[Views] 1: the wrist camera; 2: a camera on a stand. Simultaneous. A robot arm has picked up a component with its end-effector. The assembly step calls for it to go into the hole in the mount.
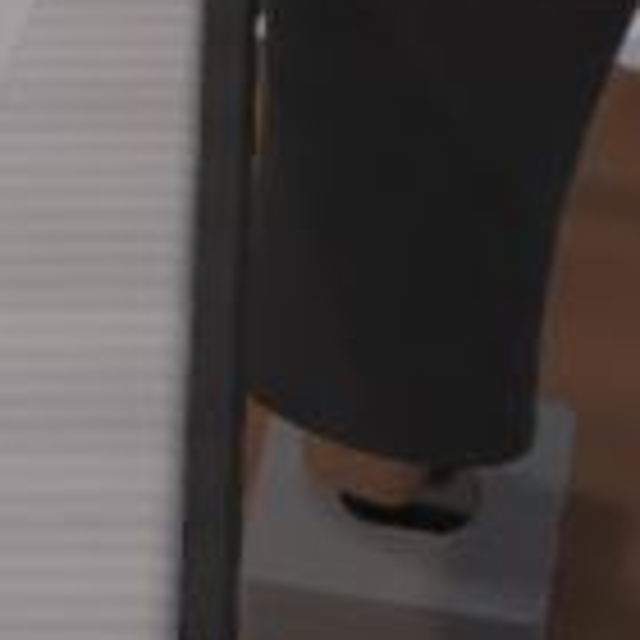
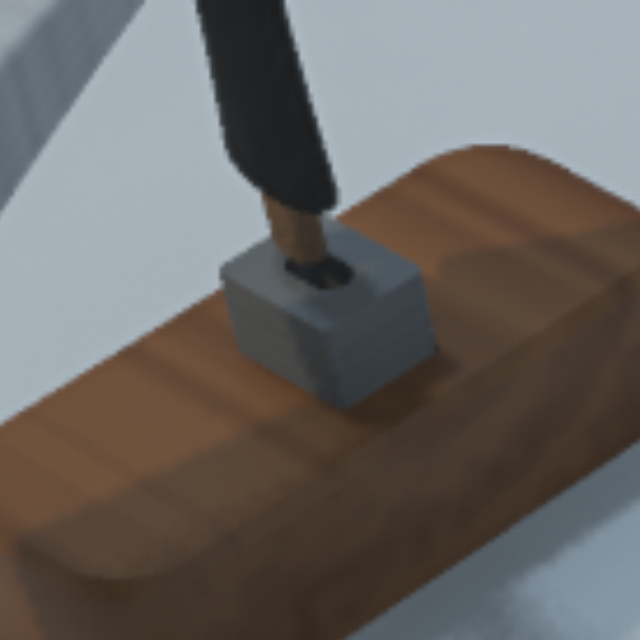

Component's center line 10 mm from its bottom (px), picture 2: (272, 133)
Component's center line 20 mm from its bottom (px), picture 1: (402, 227)
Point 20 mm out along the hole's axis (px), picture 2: (263, 27)
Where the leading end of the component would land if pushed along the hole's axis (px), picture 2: (303, 258)
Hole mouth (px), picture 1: (409, 489)
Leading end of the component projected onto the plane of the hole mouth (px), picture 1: (363, 479)
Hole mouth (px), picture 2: (319, 269)
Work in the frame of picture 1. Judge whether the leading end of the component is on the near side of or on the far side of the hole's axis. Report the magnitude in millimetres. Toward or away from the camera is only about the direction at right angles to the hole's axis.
0 mm
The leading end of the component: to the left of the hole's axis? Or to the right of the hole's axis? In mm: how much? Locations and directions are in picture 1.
Left, 2 mm
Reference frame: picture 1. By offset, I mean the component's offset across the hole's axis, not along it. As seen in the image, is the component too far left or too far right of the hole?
Too far left
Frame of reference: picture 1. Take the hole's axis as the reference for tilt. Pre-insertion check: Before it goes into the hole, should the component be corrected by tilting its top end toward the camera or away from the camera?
Its top end should be tilted 3° away from the camera.
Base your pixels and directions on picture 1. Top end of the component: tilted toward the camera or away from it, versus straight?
Toward
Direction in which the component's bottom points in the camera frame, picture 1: [-0.10, 0.51, 0.85]
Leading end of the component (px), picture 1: (363, 465)
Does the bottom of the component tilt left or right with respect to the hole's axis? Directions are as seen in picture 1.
Left
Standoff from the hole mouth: 1 mm
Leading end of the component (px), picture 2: (300, 245)
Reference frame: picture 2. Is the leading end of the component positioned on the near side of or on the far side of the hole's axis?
Far side
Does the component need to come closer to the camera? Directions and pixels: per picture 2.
Yes.
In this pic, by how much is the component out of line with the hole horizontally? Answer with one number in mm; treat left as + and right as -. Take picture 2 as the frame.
+1 mm
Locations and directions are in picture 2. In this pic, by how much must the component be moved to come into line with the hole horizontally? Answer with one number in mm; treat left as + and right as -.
-1 mm
